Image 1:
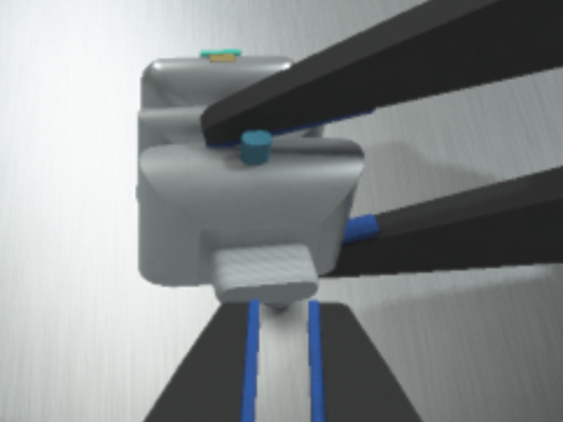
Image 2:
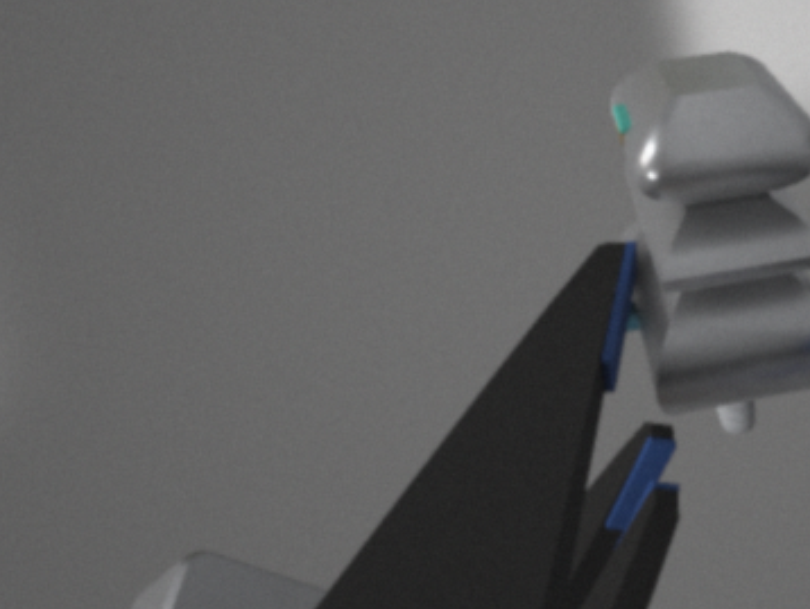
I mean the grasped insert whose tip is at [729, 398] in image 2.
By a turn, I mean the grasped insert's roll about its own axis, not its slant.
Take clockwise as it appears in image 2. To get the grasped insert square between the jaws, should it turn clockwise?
Yes
